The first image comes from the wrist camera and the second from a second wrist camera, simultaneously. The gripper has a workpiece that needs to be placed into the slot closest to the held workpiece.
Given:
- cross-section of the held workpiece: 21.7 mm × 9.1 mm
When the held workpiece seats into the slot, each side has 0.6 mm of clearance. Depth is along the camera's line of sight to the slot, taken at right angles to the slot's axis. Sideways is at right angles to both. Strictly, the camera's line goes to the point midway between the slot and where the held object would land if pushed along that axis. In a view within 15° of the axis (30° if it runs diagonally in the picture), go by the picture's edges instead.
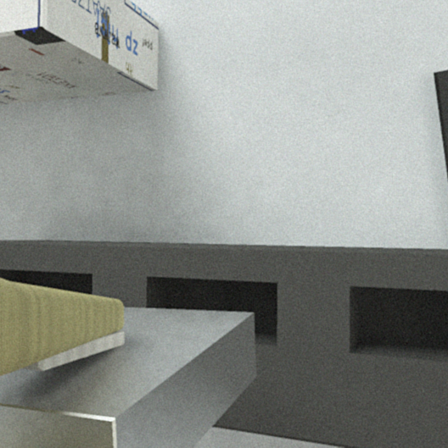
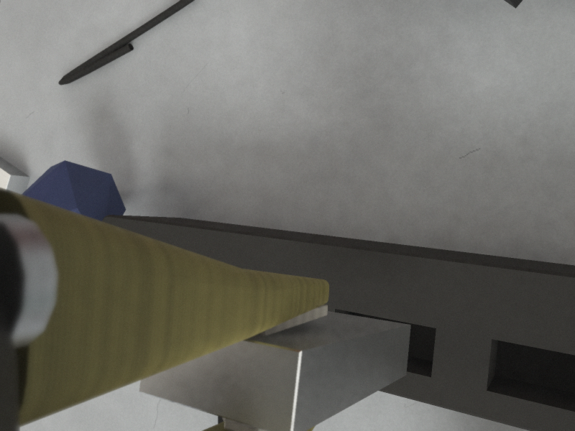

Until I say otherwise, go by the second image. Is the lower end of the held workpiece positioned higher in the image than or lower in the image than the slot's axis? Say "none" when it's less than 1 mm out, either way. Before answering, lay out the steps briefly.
Tip at (353,339), slot at (380,341)
Gap along the axis ≈ 15.3 mm
Pushed straight in, it lands at (378,326)
Its miss has a component of 13.9 px up in the image
Scale that way ≈ 4.75 px/mm
Offset = 13.9 / 4.75 = 2.9 mm
So: higher

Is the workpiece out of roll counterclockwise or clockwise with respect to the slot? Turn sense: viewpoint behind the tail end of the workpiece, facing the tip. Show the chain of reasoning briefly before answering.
Across its tip, its midline runs from (350,363) to (355,315)
Matched to the slot, that would run from (350,363) to (356,315)
So it's rolled about 2° counterclockwise
So: counterclockwise

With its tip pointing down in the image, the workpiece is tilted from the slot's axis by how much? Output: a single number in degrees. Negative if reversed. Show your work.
Tip at (353,339)
30 mm back along its center line: (279,357)
If it were straight, that would be at (276,376)
The difference has a component of 16.0 px up in the image
At about 7.23 px/mm, that's 16.0 / 7.23 = 2.2 mm
Its tail end leans asin(2.2 / 30) = 4° that way, so its tip points down in the image
So: 4

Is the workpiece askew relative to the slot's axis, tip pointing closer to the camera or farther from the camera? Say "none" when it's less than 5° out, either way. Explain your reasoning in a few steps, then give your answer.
Tip at (353,339)
30 mm back along its center line: (279,357)
If it were straight, that would be at (276,376)
The difference has a component of 10.5 px closer to the camera
At about 5.99 px/mm, that's 10.5 / 5.99 = 1.8 mm
Its tail end leans asin(1.8 / 30) = 3° that way, so its tip points farther from the camera
So: none

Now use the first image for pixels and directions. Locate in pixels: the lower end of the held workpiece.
(182,339)

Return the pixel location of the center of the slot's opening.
(208,309)

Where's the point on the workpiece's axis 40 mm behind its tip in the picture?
(41,431)

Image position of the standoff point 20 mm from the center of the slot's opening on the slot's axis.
(166,321)

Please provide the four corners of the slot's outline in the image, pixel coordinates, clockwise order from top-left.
(146,276), (277,282), (277,346), (145,333)

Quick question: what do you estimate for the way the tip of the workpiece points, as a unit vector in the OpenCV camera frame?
[0.48, -0.06, 0.88]

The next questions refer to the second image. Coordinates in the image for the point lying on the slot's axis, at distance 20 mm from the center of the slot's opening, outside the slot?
(346,361)

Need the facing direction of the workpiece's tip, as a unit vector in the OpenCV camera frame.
[0.46, 0.12, 0.88]

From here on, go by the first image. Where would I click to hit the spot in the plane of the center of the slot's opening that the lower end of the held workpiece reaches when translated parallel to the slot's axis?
(212,327)
